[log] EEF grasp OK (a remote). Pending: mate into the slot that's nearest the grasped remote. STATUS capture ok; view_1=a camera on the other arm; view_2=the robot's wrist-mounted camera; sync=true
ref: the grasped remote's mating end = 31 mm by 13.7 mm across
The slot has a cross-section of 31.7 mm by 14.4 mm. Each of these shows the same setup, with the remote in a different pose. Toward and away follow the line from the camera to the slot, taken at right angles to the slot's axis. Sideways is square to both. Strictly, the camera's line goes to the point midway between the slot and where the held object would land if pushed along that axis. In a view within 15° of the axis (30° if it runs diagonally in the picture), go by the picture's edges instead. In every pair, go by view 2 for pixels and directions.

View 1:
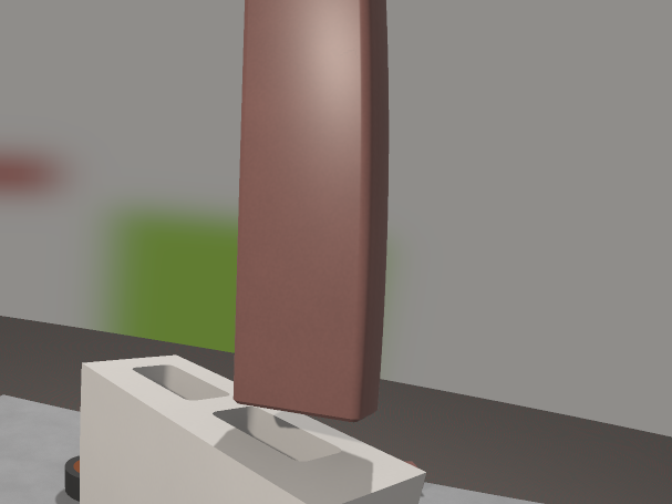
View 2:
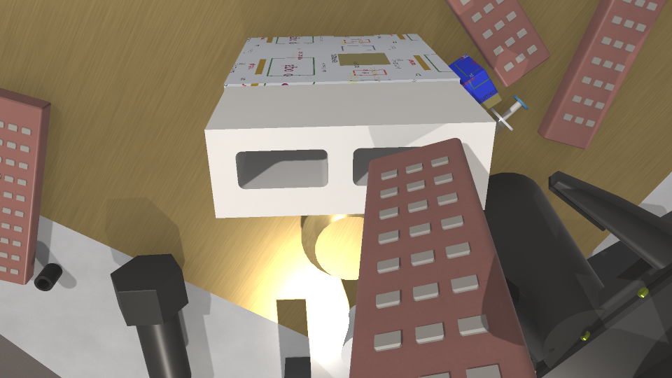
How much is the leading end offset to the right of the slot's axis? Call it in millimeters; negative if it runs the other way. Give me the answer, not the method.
6.1

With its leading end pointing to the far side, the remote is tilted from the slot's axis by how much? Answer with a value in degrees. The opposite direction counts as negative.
3

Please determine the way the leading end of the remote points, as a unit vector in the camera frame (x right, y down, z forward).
[0.11, -0.44, 0.89]

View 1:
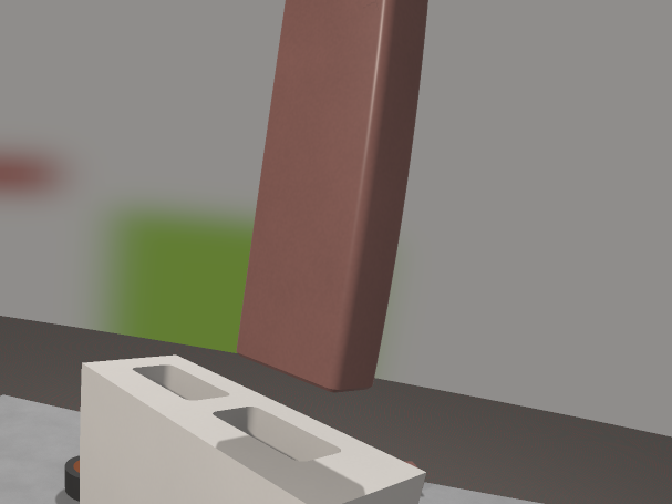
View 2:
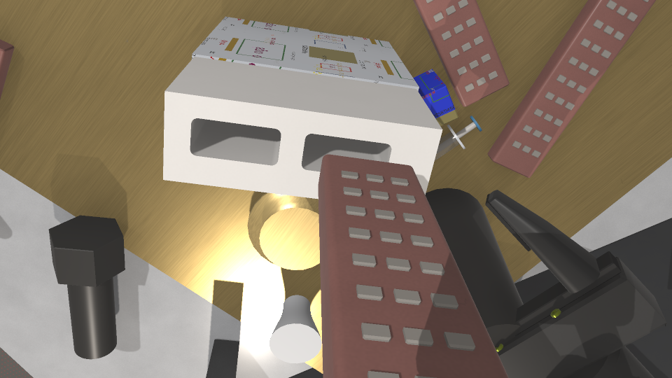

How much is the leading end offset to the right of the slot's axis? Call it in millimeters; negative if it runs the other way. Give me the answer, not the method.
5.2

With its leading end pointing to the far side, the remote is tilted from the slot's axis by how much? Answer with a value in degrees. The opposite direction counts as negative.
2

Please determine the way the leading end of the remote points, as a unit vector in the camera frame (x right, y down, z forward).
[-0.03, -0.42, 0.91]

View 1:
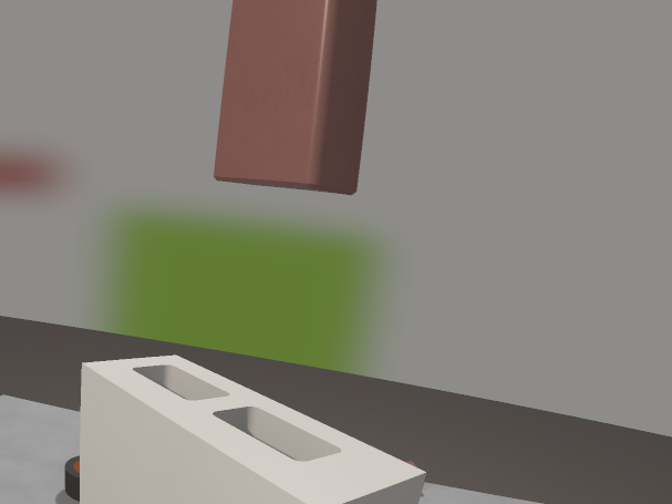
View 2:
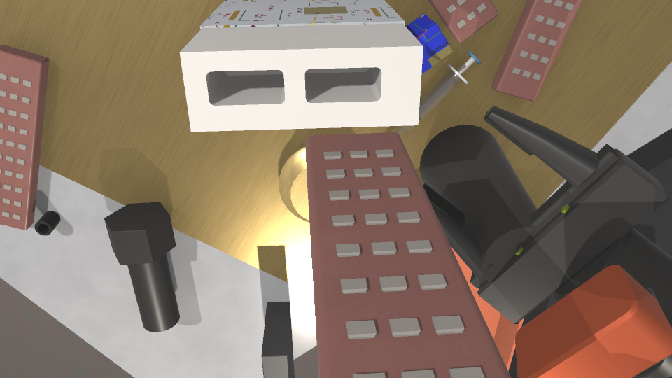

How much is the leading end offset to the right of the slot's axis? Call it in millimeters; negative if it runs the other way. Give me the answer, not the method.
-1.8

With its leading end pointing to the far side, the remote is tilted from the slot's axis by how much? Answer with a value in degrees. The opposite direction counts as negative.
-2

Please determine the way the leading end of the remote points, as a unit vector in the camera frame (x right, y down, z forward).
[-0.06, -0.48, 0.87]

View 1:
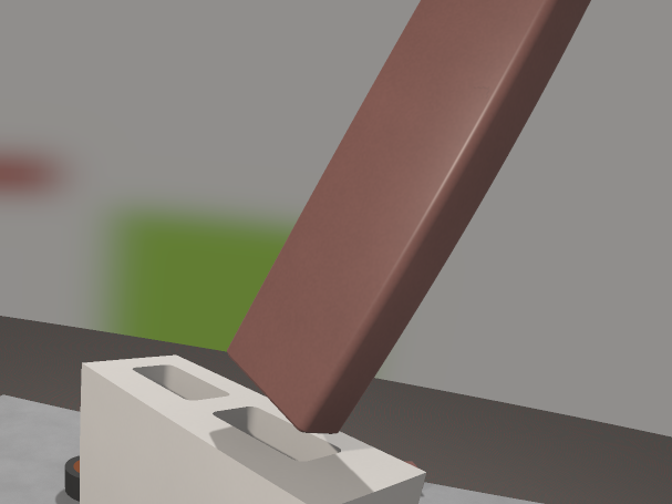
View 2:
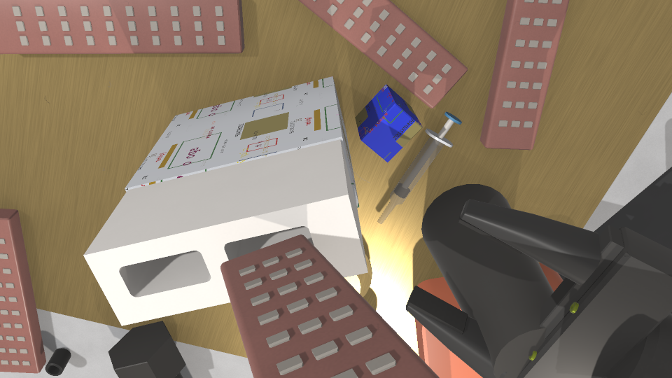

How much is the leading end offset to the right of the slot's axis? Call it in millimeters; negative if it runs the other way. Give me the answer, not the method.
-0.3

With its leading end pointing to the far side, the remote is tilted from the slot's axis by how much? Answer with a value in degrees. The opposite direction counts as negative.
18

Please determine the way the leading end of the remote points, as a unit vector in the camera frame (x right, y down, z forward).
[-0.29, -0.17, 0.94]
